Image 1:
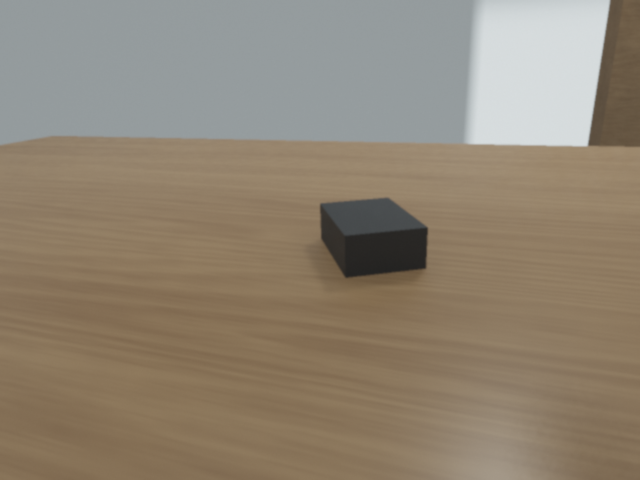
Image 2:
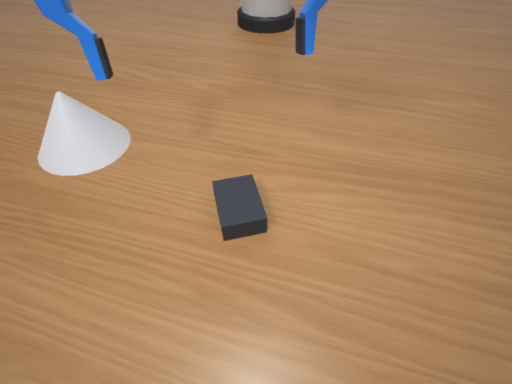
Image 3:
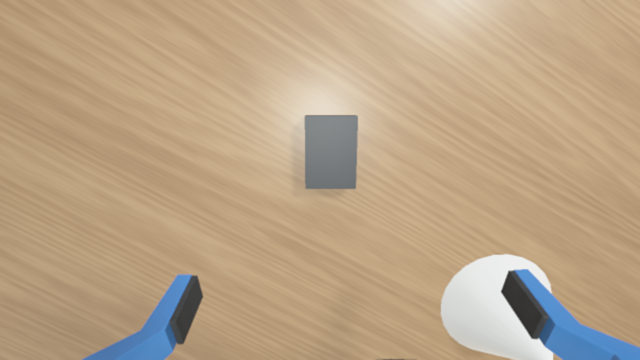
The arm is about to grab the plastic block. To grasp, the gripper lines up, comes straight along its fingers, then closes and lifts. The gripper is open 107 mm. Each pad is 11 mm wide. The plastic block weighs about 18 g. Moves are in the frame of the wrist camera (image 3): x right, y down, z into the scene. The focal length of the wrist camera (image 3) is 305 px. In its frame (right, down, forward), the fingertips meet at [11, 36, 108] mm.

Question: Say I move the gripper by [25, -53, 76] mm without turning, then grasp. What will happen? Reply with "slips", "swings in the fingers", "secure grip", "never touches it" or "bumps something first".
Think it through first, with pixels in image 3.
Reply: Open fingertips: [291, 154] and [469, 151]
Their height above the table: 7 mm
Way in: clear.
The fingers overlap it by 10 mm from their tips.
Width at the pads: 29 mm
Once gripped, the pads press on it head-on.
Weight: about 18 g
Center of mass: [330, 151]
The pads can hold that.
Answer: secure grip
